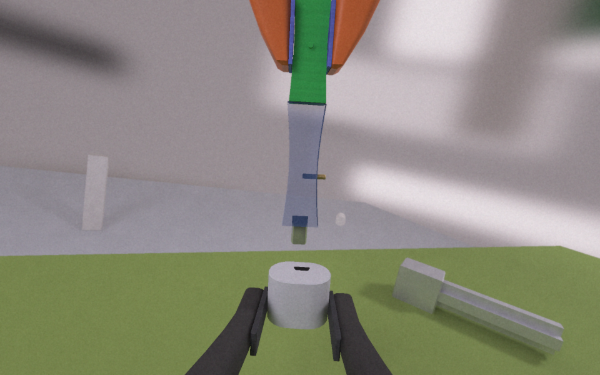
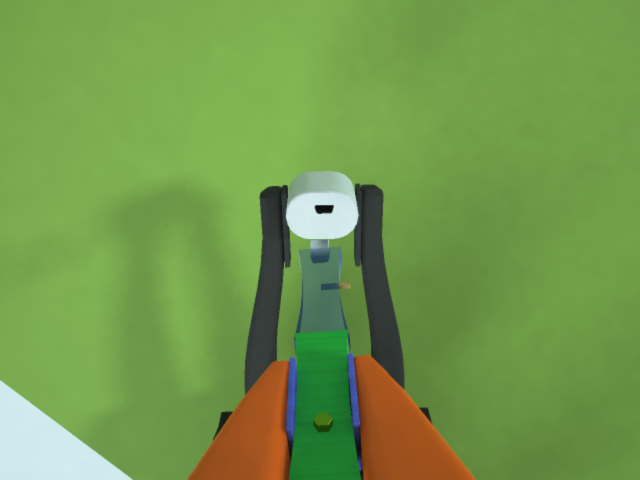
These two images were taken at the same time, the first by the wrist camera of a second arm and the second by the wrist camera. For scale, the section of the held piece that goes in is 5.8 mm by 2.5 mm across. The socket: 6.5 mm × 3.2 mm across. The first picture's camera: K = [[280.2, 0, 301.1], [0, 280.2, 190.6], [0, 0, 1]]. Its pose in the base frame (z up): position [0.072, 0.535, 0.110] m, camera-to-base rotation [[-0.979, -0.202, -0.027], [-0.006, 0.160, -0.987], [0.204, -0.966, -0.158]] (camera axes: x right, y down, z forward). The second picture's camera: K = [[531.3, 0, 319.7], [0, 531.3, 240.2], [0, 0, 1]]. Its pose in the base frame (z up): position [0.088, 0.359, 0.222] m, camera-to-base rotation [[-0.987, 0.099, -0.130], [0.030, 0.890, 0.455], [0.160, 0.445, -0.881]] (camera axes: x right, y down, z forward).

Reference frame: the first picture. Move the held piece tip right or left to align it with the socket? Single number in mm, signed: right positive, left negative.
1.7
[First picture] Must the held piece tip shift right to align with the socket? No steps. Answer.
yes
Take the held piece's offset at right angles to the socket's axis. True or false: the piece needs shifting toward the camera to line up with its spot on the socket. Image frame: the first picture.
False
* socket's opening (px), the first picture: (301, 268)
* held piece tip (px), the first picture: (298, 243)
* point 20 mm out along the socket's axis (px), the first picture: (304, 220)
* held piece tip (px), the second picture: (319, 243)
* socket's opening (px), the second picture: (324, 209)
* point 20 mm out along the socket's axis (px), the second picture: (325, 237)
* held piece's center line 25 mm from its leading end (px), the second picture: (320, 287)
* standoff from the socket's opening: 12.8 mm
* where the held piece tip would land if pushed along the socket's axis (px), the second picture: (319, 224)
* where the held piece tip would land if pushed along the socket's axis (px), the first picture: (296, 275)
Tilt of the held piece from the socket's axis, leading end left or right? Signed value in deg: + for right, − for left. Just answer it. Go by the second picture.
0
